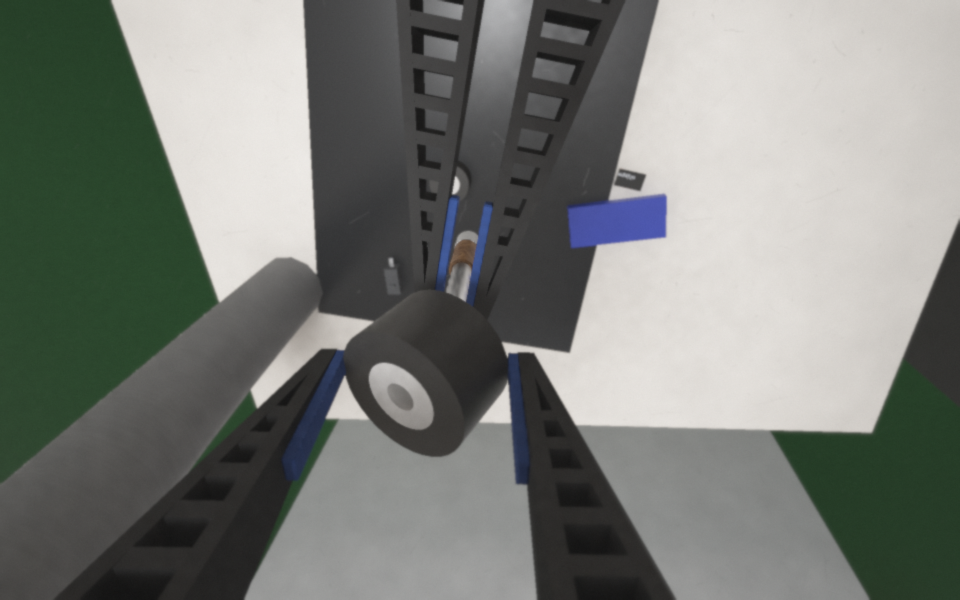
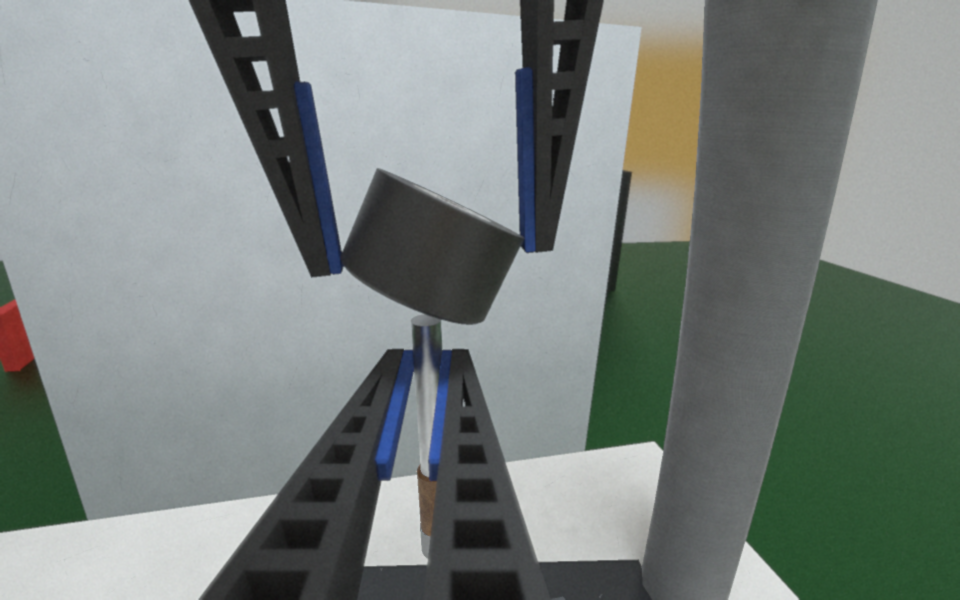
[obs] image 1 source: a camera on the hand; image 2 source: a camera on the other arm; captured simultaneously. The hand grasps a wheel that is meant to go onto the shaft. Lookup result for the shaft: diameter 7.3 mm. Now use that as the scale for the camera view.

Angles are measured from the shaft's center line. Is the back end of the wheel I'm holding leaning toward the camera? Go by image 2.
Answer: No.

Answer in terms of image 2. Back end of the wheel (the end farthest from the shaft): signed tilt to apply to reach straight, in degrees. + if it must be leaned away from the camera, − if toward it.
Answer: -5°

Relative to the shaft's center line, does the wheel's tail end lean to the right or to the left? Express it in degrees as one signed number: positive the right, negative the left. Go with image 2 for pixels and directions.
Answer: 27

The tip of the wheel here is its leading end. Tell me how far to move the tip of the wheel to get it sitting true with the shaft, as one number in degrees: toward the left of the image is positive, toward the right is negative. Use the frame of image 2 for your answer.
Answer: -27°

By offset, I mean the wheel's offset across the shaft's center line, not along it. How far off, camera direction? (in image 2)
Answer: 3 mm too close to the camera.

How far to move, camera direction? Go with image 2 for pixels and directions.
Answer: 3 mm away from the camera.
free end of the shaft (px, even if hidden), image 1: (446, 337)
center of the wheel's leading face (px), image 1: (451, 348)
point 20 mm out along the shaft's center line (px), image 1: (435, 382)
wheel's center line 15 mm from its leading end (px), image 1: (416, 381)
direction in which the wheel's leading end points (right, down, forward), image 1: [0.51, -0.46, 0.73]
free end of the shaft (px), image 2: (426, 319)
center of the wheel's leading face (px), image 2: (414, 289)
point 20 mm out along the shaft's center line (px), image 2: (421, 237)
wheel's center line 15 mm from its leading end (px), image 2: (441, 228)
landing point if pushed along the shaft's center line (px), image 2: (416, 325)
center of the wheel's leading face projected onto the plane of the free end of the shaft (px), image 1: (454, 330)
